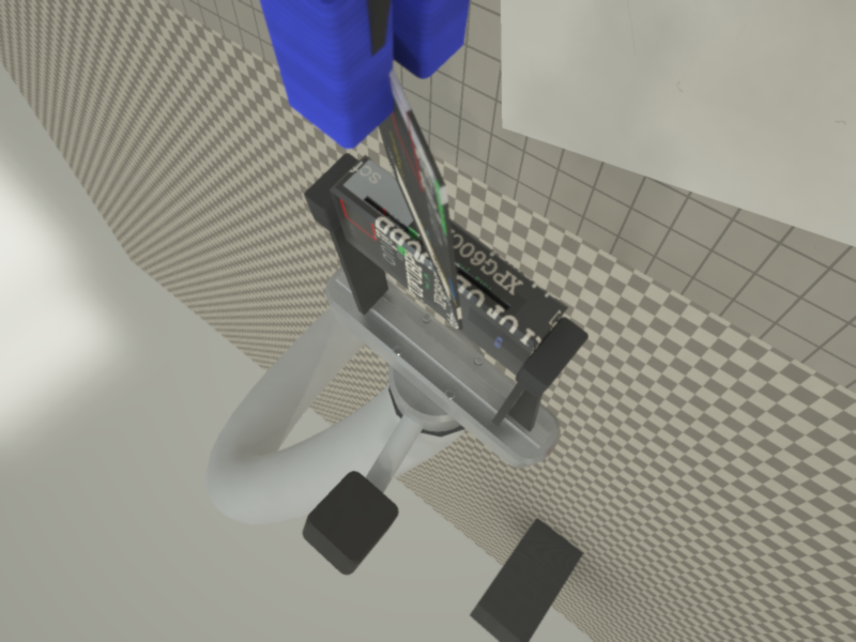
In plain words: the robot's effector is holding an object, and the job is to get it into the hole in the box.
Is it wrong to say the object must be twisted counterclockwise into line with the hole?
No

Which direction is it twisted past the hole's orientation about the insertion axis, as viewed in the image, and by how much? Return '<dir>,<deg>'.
clockwise,28

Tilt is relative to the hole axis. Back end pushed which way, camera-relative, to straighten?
Away from the camera.

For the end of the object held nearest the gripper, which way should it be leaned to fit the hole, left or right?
right

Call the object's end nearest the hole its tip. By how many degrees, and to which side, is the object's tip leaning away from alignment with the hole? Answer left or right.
4 degrees, right

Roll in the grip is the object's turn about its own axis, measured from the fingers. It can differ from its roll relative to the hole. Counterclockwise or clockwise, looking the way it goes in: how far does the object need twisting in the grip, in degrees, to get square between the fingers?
counterclockwise, 28 degrees

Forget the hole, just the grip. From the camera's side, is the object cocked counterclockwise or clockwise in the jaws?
clockwise

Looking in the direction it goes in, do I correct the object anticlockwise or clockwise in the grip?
anticlockwise

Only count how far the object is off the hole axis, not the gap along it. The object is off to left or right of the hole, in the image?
Left

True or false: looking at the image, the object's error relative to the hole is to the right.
False
